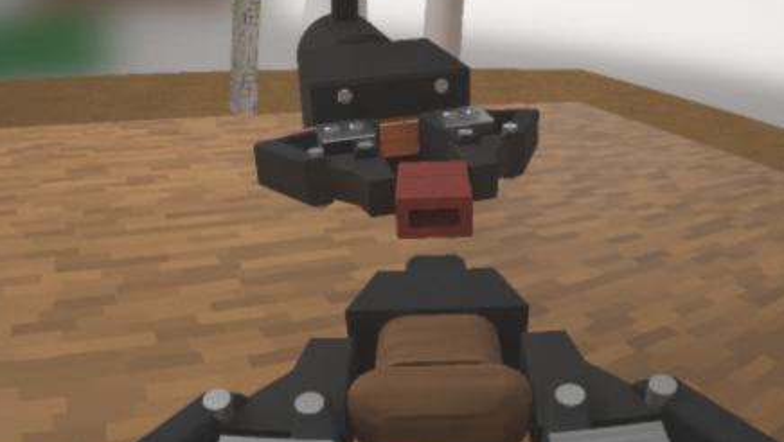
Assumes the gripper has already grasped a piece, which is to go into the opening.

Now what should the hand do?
It's lined up and straight, so guide it straight in.
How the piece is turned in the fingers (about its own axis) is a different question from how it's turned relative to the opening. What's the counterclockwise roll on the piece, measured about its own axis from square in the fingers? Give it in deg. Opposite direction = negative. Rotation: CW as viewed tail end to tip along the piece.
0
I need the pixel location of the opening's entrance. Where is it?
(434, 218)
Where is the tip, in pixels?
(435, 262)
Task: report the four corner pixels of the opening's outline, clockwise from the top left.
(408, 209), (459, 208), (460, 226), (409, 228)
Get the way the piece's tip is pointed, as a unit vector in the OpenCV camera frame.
[-0.03, -0.35, 0.94]
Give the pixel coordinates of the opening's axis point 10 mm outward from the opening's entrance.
(434, 237)
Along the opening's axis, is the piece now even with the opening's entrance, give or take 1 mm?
no
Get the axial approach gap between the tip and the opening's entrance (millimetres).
22
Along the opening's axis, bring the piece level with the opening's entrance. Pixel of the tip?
(434, 218)
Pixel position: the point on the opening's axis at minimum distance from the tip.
(435, 262)
